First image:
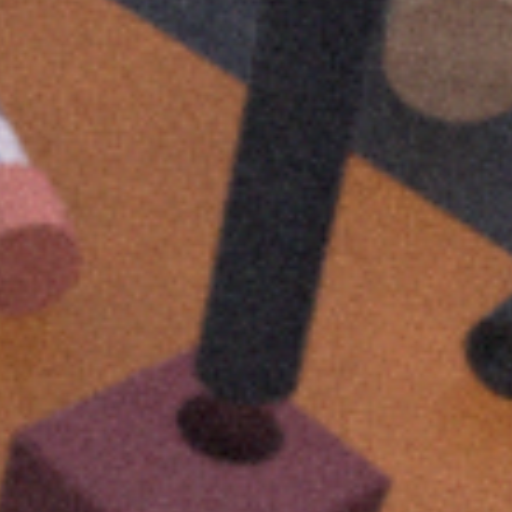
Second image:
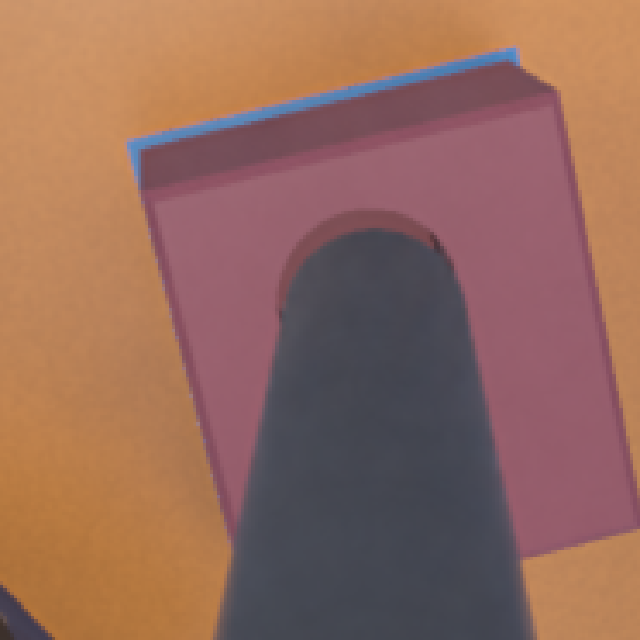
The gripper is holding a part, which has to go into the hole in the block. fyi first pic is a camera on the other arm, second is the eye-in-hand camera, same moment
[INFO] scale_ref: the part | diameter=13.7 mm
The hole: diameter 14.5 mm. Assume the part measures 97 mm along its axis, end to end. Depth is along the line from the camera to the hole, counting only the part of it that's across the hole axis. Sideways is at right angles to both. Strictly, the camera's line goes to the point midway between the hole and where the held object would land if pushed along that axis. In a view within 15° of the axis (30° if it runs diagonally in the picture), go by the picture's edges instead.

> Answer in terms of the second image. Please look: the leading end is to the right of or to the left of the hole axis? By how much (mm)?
Left, 0.3 mm

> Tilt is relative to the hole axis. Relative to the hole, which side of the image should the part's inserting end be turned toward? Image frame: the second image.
Left

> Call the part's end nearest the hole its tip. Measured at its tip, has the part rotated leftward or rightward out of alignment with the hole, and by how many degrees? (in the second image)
Rightward, 6°

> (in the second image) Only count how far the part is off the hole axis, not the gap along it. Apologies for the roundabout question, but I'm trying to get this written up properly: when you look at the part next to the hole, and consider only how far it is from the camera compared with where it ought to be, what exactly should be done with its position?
Move it farther from the camera

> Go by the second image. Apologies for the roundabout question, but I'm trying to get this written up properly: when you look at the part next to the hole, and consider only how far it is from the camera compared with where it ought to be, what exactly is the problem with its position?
It's too close to the camera

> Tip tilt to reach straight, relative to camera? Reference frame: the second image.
4° toward the camera.

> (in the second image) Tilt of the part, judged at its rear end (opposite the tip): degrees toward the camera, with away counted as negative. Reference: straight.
4°
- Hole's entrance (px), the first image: (229, 428)
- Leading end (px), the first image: (245, 375)
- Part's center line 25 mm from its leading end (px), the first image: (280, 207)
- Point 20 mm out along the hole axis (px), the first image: (264, 310)
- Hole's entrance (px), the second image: (368, 299)
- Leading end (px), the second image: (375, 319)
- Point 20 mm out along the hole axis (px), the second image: (403, 368)
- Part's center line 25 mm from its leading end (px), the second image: (375, 413)
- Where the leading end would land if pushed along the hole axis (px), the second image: (361, 292)
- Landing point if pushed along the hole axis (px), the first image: (230, 424)
